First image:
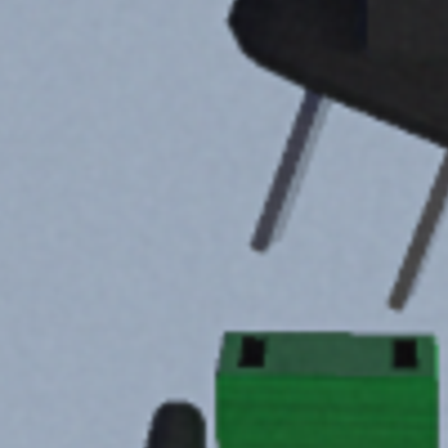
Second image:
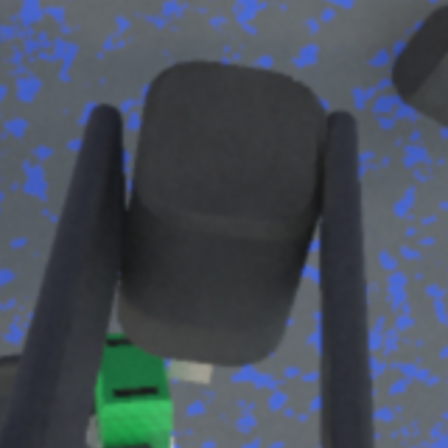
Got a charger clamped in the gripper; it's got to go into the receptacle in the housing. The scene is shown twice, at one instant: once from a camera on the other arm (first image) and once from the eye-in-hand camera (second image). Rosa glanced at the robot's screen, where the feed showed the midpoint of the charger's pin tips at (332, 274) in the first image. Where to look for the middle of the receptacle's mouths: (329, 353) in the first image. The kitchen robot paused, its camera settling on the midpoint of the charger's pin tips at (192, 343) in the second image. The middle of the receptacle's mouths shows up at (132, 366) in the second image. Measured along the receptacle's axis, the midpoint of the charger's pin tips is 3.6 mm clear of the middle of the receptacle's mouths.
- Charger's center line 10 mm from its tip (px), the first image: (372, 168)
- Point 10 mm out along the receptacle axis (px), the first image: (328, 239)
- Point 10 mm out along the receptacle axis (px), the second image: (131, 314)
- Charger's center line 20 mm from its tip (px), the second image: (207, 269)
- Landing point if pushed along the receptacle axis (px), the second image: (191, 361)
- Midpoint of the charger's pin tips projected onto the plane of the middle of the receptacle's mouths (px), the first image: (332, 313)
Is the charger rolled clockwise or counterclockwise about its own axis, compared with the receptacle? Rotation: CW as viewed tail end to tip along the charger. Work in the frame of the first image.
Clockwise
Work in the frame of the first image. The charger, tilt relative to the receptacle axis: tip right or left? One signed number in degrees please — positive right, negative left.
-20
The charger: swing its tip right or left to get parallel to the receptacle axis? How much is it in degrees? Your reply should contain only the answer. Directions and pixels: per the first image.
20° right
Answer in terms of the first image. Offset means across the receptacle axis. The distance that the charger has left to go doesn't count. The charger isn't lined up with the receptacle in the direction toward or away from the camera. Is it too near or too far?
Too far
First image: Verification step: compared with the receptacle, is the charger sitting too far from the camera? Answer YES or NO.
YES
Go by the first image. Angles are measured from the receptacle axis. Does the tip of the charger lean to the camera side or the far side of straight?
It leans to the camera side, by 3°.
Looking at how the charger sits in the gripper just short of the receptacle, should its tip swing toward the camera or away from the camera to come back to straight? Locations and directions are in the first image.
Its tip should swing 3° away from the camera.
